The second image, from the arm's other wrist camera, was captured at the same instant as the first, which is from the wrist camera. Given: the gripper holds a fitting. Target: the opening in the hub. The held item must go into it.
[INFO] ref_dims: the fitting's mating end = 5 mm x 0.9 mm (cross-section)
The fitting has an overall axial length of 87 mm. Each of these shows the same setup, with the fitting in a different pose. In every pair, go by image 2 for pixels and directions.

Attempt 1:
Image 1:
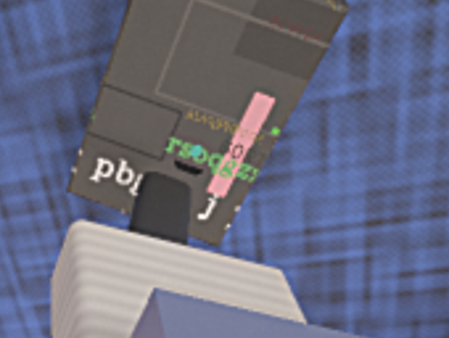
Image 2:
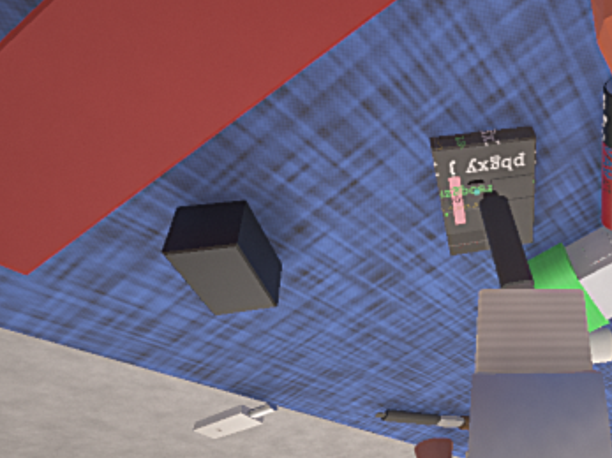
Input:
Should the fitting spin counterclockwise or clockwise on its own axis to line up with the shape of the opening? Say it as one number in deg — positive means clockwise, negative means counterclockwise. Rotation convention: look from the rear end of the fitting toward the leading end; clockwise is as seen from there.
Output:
0.1

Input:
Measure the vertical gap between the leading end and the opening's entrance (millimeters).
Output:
6.0

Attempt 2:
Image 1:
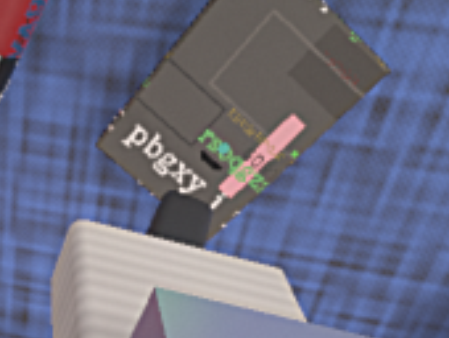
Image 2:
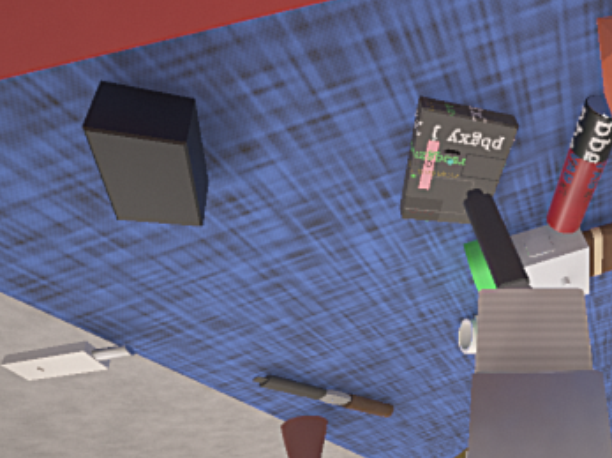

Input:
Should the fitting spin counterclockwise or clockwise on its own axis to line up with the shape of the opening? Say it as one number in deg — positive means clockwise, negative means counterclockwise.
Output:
19.7

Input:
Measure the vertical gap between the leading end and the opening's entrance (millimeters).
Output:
19.7

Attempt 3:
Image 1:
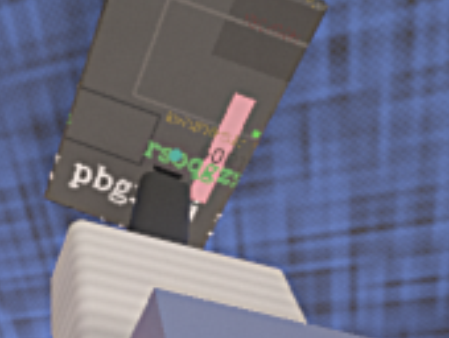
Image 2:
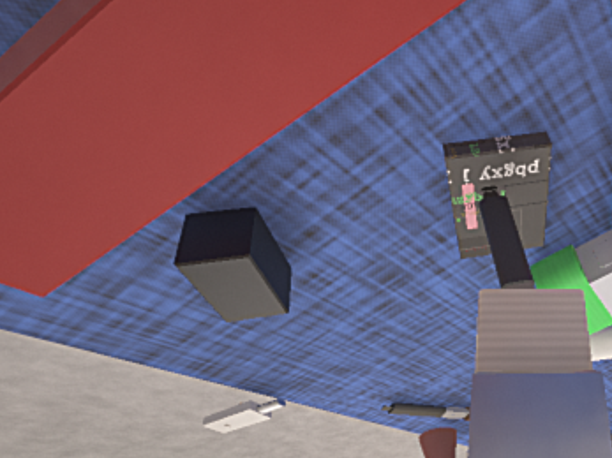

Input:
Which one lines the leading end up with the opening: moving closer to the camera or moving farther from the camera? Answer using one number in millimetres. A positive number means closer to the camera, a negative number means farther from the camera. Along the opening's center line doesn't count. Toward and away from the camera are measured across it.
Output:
0.0

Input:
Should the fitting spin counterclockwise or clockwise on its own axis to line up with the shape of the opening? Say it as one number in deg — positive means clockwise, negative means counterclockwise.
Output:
0.0

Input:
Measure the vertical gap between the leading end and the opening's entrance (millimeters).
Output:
1.6

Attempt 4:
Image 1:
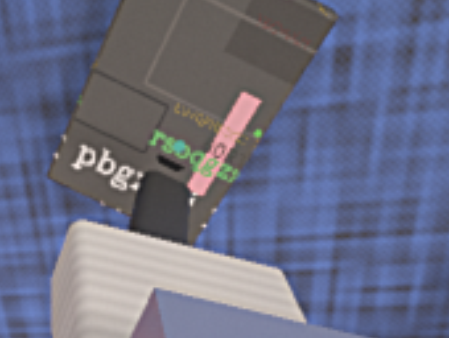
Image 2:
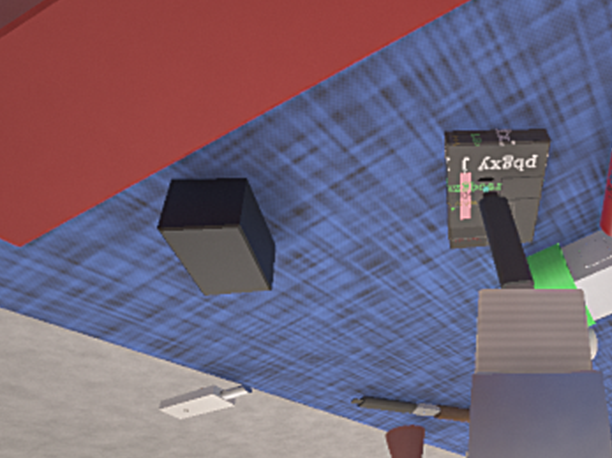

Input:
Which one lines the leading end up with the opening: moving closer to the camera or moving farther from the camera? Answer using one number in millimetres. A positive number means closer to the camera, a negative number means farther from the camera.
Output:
-0.1

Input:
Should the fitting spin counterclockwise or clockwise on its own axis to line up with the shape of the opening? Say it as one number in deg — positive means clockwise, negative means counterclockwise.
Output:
0.0

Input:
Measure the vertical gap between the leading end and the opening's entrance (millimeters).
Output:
6.1
